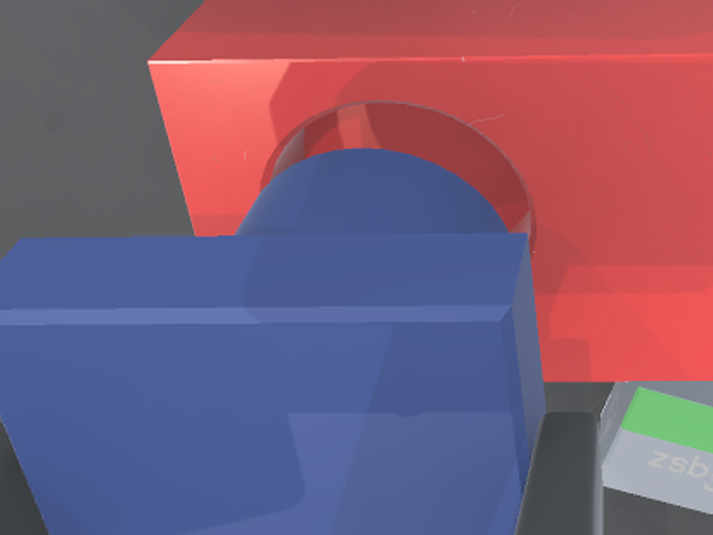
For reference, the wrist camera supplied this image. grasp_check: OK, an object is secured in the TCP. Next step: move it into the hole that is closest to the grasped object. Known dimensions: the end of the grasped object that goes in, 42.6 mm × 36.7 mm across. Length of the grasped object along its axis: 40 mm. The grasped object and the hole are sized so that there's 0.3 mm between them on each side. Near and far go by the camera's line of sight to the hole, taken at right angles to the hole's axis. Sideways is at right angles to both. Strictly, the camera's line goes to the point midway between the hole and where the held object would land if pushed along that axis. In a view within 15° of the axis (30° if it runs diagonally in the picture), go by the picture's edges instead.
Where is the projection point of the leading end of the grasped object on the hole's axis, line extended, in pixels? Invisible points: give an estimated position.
[382, 259]
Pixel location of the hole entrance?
[398, 219]
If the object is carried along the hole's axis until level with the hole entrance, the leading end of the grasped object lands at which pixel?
[398, 220]
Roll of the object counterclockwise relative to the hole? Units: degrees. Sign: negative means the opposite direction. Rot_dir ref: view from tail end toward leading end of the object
0
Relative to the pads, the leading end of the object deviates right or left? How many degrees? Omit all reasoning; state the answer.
0°
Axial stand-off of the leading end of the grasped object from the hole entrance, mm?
8.8 mm
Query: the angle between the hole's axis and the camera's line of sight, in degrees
39°
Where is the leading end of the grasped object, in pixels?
[382, 260]
